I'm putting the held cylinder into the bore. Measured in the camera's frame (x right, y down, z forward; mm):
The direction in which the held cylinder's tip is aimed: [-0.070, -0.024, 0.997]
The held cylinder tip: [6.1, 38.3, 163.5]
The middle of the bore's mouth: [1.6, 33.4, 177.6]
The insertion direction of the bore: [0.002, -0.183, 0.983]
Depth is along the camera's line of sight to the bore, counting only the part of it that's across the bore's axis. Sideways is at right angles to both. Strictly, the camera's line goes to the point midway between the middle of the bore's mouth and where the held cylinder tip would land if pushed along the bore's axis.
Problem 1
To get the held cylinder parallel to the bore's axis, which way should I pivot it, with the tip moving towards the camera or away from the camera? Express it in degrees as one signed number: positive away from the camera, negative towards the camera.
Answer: -9
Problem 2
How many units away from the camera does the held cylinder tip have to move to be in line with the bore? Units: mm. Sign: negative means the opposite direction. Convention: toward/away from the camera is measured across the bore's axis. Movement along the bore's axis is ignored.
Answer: -2
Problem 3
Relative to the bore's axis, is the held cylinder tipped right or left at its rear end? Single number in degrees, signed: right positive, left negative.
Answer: 5
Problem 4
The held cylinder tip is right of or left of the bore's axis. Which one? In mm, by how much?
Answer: right, 4 mm
